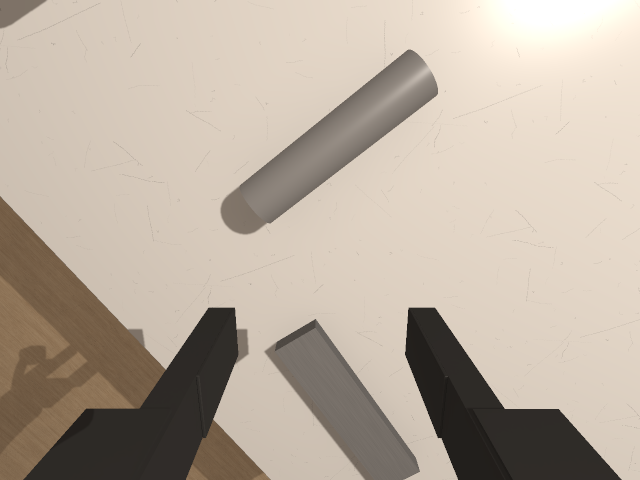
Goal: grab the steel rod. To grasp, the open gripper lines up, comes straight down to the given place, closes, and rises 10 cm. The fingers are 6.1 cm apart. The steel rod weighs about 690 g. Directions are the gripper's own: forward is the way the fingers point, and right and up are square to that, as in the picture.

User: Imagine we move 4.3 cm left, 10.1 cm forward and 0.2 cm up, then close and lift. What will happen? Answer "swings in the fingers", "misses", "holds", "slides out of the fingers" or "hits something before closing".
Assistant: misses

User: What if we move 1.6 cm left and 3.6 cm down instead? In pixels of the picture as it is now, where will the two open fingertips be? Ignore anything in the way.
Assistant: (202, 413) and (359, 414)

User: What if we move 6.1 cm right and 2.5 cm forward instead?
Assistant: (392, 301) and (535, 301)

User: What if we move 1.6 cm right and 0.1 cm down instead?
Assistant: (282, 334) and (451, 334)

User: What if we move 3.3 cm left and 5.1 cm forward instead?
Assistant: (195, 278) and (316, 278)
